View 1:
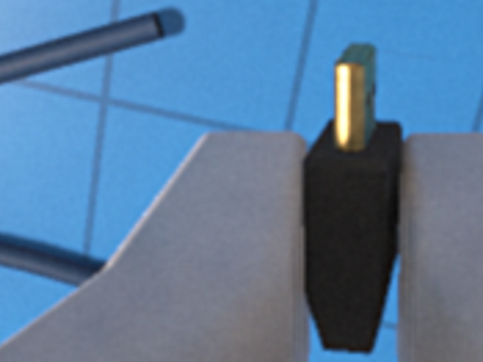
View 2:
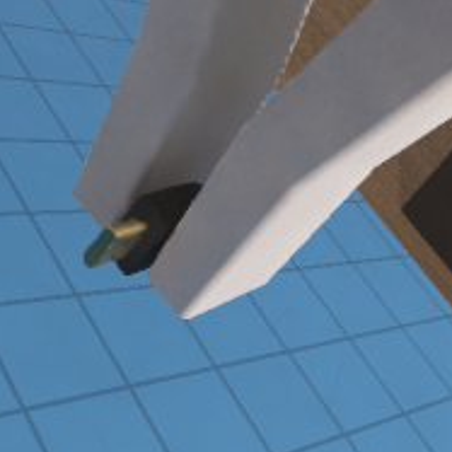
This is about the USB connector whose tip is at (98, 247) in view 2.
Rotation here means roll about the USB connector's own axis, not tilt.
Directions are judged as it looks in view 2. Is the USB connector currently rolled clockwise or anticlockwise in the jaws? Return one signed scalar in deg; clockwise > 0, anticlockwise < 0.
9
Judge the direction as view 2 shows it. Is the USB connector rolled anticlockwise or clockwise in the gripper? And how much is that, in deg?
clockwise, 9°
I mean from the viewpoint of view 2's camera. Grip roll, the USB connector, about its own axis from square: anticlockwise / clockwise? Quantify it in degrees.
clockwise, 9°
